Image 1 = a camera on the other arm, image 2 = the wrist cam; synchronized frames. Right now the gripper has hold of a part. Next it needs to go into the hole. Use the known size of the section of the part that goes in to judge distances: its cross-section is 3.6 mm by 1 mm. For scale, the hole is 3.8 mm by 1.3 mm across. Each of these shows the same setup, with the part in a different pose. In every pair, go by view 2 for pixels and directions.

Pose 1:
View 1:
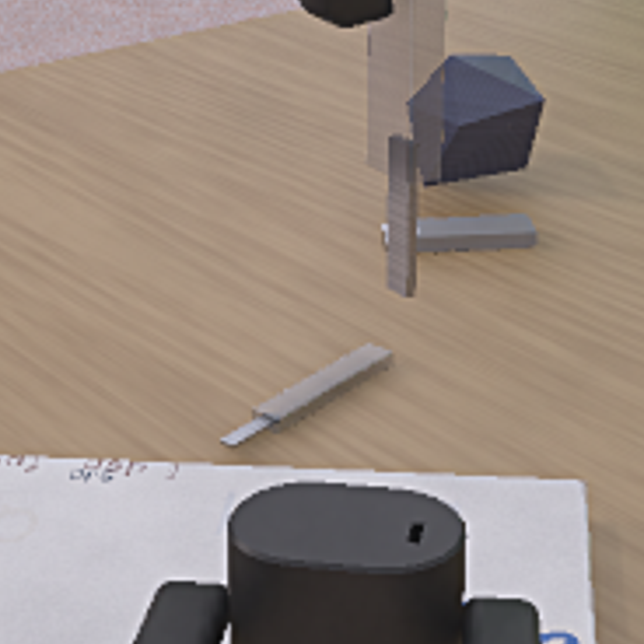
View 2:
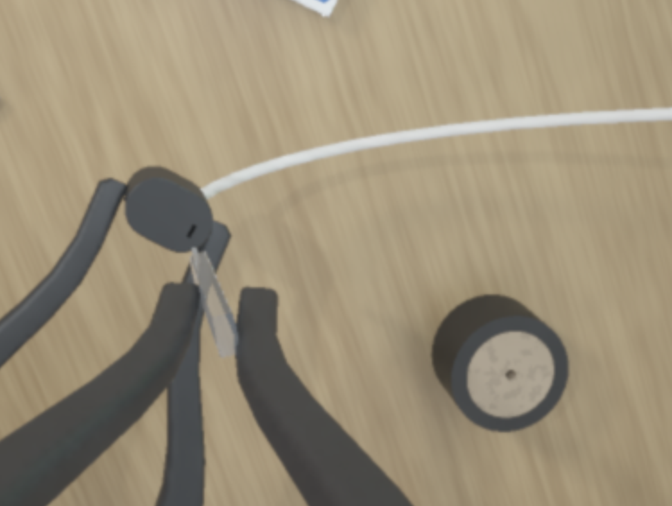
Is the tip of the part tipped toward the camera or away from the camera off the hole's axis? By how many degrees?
away, 1 degree
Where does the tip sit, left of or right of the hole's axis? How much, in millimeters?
left, 1 mm
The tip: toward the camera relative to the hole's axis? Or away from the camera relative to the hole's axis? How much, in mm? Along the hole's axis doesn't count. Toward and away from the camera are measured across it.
toward, 2 mm
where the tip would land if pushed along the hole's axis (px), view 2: [186, 226]

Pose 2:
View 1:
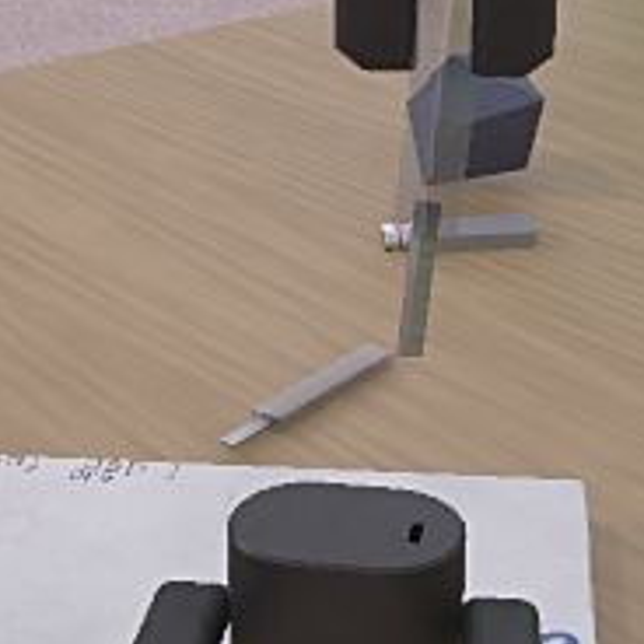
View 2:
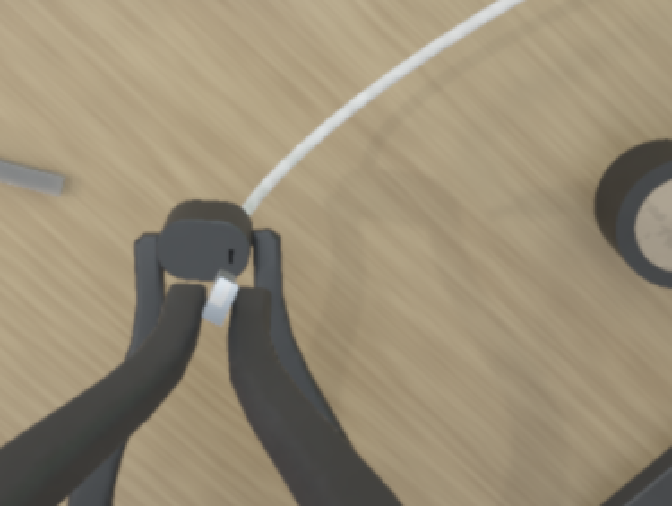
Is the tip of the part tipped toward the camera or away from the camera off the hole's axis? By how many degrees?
away, 21 degrees
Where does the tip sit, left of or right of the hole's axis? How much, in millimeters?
left, 1 mm
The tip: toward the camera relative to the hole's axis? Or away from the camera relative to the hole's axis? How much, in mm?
0 mm
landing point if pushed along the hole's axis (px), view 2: [226, 254]

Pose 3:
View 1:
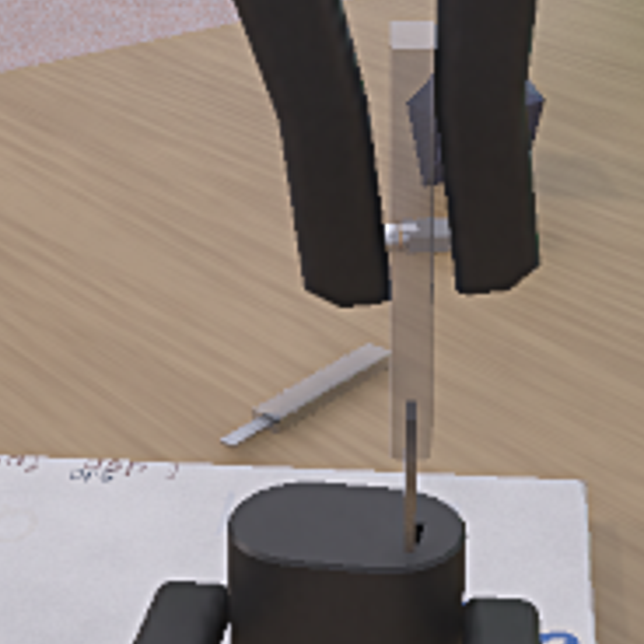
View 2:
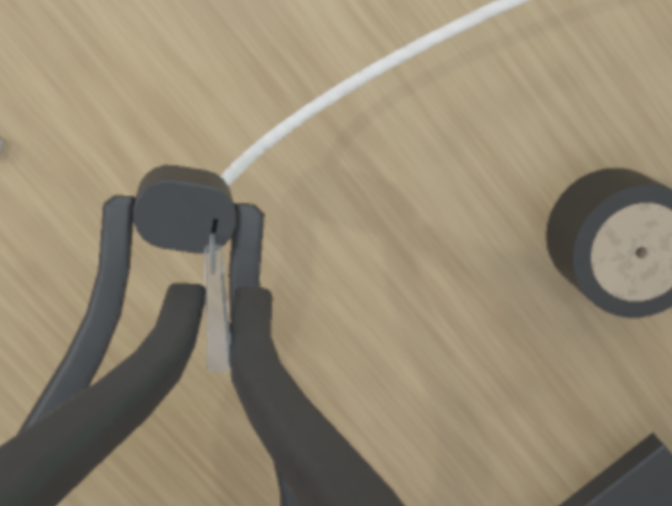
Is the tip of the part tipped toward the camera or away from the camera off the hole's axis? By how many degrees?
toward, 4 degrees
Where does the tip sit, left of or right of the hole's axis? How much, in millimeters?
left, 1 mm
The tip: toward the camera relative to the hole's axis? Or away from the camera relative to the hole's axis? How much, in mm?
away, 3 mm
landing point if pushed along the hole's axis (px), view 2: [211, 239]

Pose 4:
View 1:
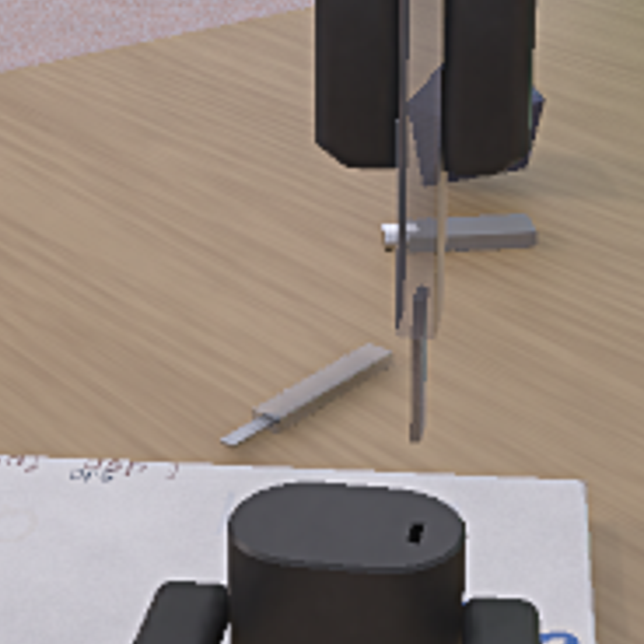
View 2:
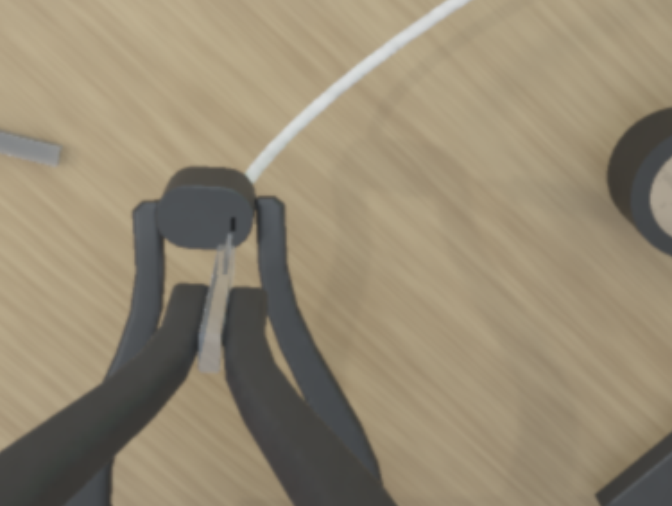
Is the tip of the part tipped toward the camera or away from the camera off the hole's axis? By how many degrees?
0 degrees
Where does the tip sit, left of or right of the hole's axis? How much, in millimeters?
0 mm
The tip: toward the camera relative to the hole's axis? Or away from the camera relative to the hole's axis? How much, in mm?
0 mm
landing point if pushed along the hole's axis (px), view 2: [233, 224]

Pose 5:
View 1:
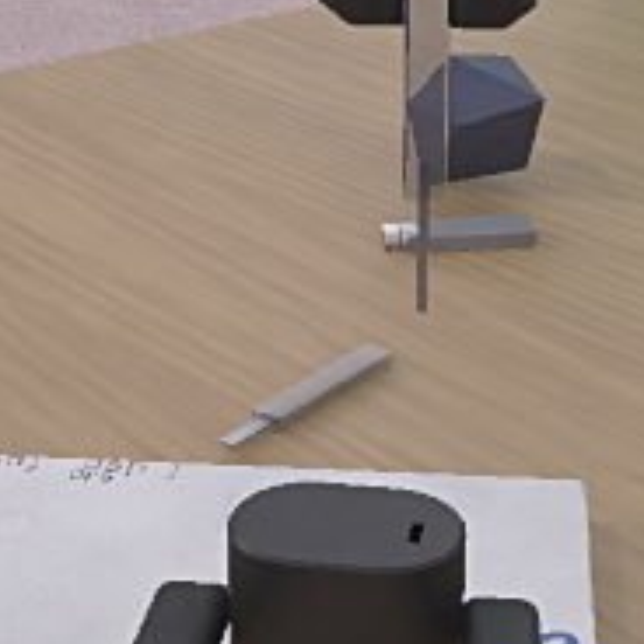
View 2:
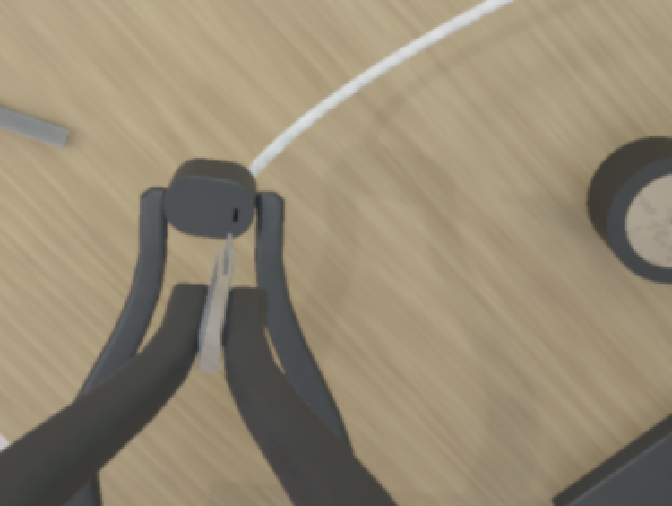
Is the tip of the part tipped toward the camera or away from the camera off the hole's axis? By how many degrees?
0 degrees
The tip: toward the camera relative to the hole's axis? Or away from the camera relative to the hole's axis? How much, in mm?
toward, 2 mm
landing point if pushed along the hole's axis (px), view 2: [236, 206]

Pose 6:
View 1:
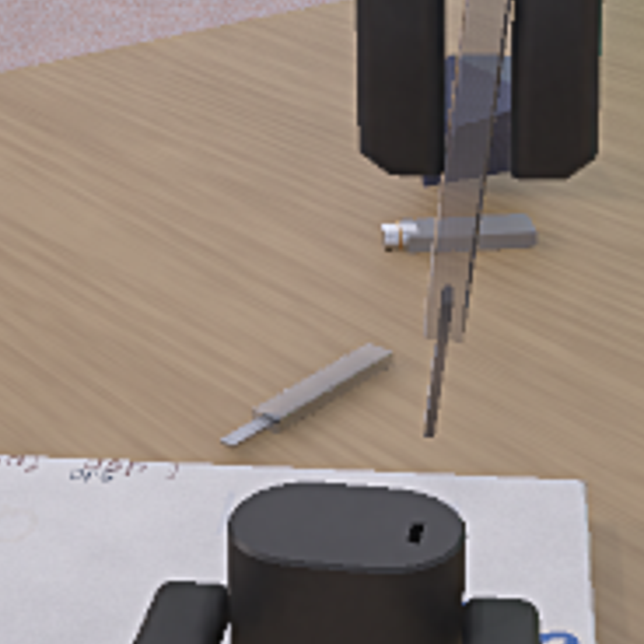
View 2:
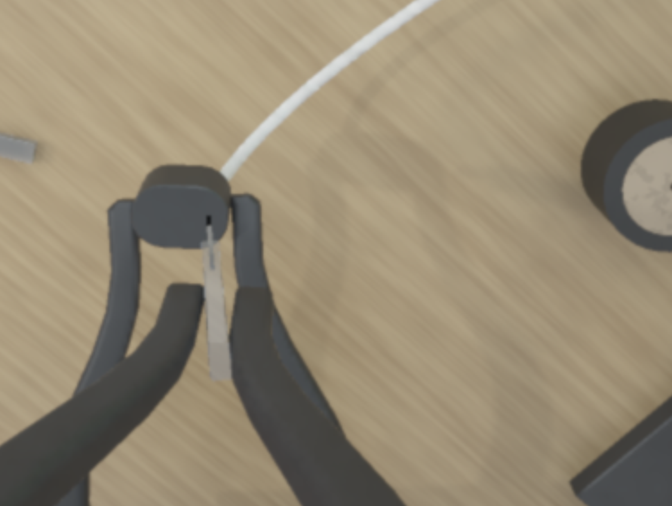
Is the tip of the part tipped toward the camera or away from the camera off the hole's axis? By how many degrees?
toward, 2 degrees
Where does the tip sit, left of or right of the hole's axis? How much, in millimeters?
right, 1 mm
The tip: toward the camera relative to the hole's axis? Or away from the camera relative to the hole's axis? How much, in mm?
toward, 2 mm
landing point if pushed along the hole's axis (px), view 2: [212, 215]
